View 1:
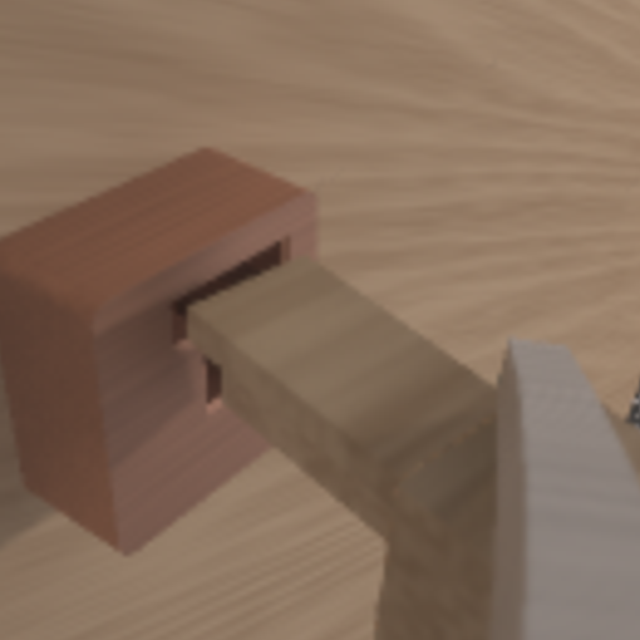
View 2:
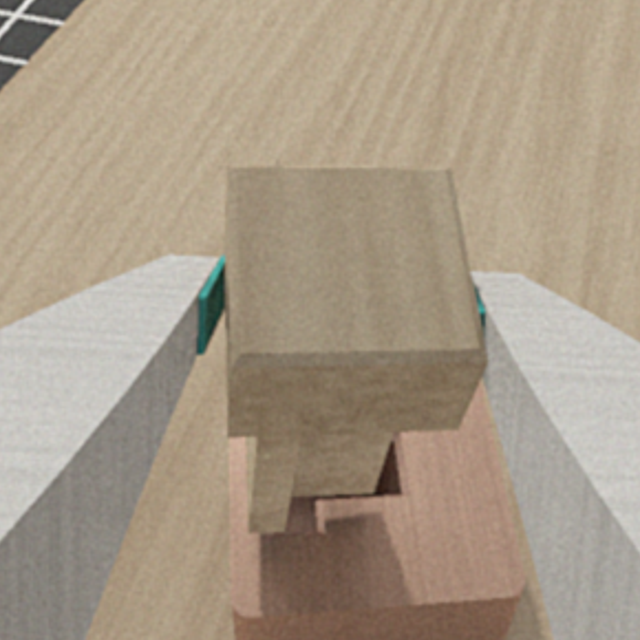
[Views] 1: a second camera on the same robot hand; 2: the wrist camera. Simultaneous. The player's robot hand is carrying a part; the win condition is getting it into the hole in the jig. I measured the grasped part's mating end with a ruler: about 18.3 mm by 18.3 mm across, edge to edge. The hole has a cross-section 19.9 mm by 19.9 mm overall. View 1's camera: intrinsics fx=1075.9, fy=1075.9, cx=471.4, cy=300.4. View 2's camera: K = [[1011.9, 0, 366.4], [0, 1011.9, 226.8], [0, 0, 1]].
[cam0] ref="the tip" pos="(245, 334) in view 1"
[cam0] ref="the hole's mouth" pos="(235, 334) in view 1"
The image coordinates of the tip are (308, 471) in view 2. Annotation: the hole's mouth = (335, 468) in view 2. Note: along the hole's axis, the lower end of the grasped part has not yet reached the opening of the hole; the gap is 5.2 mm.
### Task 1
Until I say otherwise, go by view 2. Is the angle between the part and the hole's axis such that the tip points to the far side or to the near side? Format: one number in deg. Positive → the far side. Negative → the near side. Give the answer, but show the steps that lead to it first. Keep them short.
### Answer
If it were straight, the part would be seen about 32° from end-on
It's seen about 24° from end-on
Its rear end leans 32 - 24 = 8° to the near side, so its tip points to the far side
Answer: +8

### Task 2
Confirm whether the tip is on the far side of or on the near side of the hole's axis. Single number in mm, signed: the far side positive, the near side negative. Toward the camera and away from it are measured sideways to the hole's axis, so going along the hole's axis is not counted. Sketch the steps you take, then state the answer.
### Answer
View 2: tip at (308, 471), hole at (335, 468)
View 1: tip at (245, 334), hole at (235, 334)
Let g be the gap along the axis, d the offset away from view 2's camera, and s the offset to the right in view 2
s ≈ -4.0 mm
In view 2 it looks -0.6 mm out along the axis: 0.53 g + 0.85 d + 0.02 s = -0.6
In view 1 it looks 1.1 mm out along the axis: 0.83 g + 0.43 d + 0.36 s = 1.1
Solving: g = 5.0 mm, d = -3.7 mm
Answer: -3.7

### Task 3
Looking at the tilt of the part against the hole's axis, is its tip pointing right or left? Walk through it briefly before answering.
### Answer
Tip at (308, 471)
50 mm back along its center line: (346, 279)
If it were straight, that would be at (313, 231)
The difference has a component of 35.1 px right
At about 9.02 px/mm, that's 35.1 / 9.02 = 3.9 mm
Its rear end leans asin(3.9 / 50) = 4° that way, so its tip points left
Answer: left
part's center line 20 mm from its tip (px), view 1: (351, 418)
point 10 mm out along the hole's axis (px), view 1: (291, 363)
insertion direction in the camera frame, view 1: [-0.83, -0.38, 0.41]
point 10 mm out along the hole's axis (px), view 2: (337, 431)
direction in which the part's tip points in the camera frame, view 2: [-0.13, 0.61, 0.78]
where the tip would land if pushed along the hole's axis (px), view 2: (308, 489)
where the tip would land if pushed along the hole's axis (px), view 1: (215, 319)

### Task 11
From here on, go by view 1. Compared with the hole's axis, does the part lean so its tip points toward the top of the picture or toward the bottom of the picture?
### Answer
up
